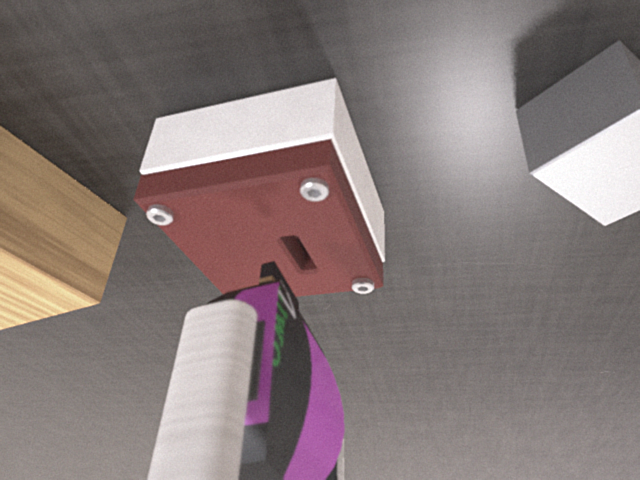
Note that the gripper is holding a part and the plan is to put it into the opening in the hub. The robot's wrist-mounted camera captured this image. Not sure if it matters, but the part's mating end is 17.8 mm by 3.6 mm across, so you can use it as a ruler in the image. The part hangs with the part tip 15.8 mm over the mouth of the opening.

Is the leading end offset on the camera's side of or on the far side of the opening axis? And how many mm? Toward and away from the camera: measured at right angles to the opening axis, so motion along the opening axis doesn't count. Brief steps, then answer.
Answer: Leading end at (280, 282), opening at (299, 256)
Gap along the axis ≈ 15.8 mm
Pushed straight in, it lands at (286, 233)
Its miss has a component of 21.1 px towards the camera
Scale that way ≈ 1.89 px/mm
Offset = 21.1 / 1.89 = 11.2 mm
Answer: 11.2 mm to the camera's side
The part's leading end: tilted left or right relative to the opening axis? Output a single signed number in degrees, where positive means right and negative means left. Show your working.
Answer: Leading end at (280, 282)
30 mm back along its center line: (272, 384)
If it were straight, that would be at (268, 395)
The difference has a component of 3.1 px right
At about 4.38 px/mm, that's 3.1 / 4.38 = 0.7 mm
Its rear end leans asin(0.7 / 30) = 1° that way, so its leading end points left
Answer: -1
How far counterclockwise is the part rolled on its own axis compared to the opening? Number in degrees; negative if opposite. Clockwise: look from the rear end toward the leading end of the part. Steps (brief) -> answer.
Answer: Across its leading end, its midline runs from (275, 284) to (286, 281)
Matched to the opening, that would run from (274, 284) to (287, 281)
So it's rolled about 2° counterclockwise
Answer: 2
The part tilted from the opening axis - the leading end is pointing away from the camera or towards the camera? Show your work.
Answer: If it were straight, the part would be seen about 61° from end-on
It's seen about 49° from end-on
Its rear end leans 61 - 49 = 12° towards the camera, so its leading end points away from the camera
Answer: Away
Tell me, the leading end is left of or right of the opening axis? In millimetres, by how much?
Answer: 4.3 mm left
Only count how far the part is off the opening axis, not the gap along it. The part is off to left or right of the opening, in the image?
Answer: Left
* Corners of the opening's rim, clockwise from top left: (278, 239), (296, 236), (317, 271), (301, 273)
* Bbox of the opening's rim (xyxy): [278, 236, 317, 273]
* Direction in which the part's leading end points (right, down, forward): [0.02, -0.70, 0.72]
